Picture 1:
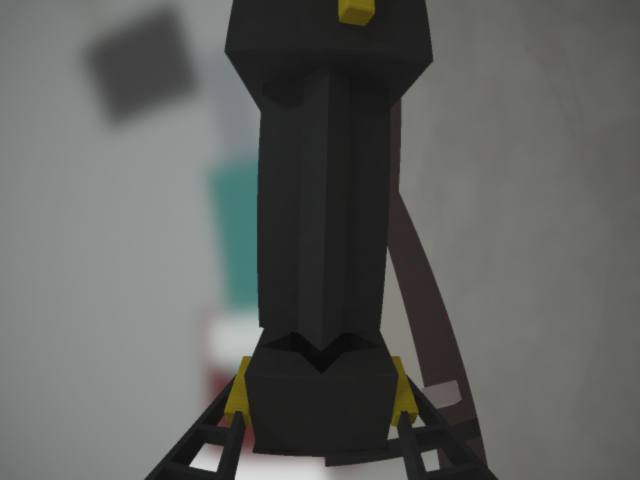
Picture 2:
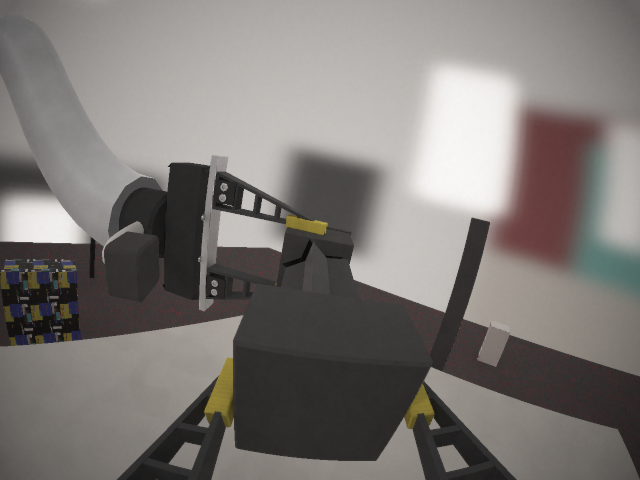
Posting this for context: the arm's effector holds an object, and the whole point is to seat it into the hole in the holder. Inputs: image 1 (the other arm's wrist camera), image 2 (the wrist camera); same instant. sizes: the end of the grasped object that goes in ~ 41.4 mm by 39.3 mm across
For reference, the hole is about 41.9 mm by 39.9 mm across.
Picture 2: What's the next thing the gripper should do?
Move the object 3.3 mm left. Then guide it straight in.
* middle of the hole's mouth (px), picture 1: (321, 338)
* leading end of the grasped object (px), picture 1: (319, 321)
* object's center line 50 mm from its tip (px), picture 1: (323, 178)
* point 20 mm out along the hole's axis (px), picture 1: (321, 285)
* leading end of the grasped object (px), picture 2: (318, 272)
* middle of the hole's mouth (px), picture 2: (313, 269)
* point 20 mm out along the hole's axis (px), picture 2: (312, 281)
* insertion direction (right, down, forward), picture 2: [0.00, -0.28, 0.96]
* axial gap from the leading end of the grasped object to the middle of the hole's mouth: 5.4 mm
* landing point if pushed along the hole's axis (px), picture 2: (318, 269)
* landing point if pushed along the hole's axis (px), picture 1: (319, 334)
